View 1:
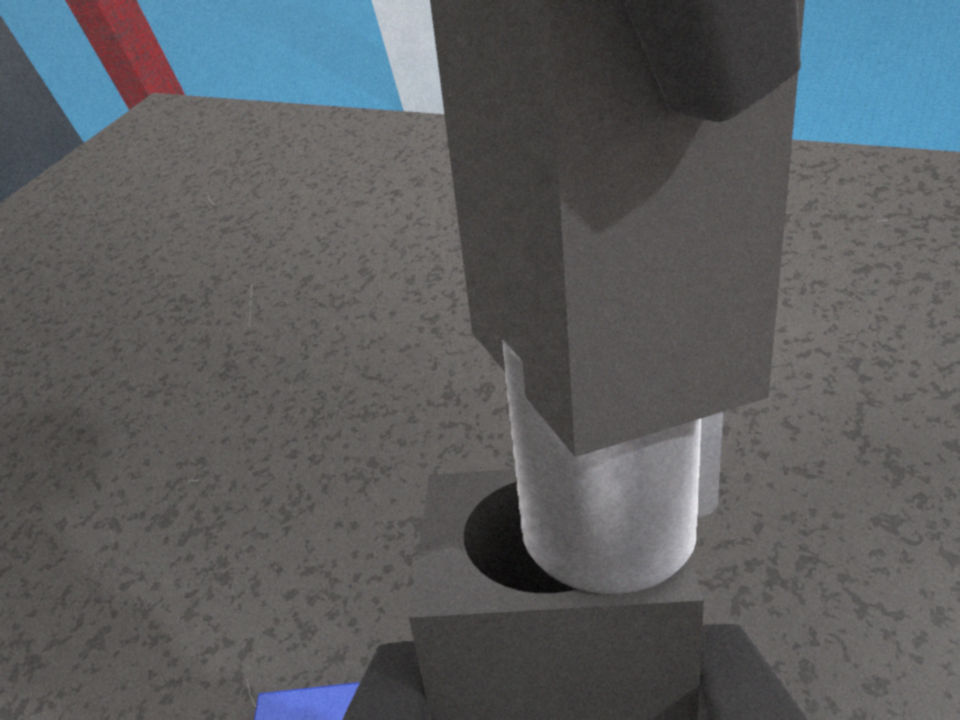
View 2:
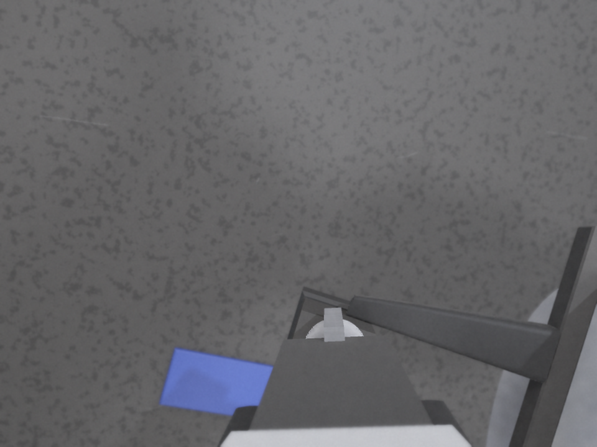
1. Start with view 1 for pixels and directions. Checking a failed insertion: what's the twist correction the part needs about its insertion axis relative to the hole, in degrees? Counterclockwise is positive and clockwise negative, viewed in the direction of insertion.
-20.6°

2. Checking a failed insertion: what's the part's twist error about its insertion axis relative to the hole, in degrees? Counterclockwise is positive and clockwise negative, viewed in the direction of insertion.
20.6°

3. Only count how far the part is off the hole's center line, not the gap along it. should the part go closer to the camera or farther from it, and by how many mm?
farther from the camera, 0.8 mm

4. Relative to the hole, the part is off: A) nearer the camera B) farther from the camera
A

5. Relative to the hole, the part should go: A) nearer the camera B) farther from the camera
B

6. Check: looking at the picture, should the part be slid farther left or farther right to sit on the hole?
Farther left

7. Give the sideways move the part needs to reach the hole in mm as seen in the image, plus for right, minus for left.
-5.3 mm

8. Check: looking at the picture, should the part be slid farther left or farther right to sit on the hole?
Farther left
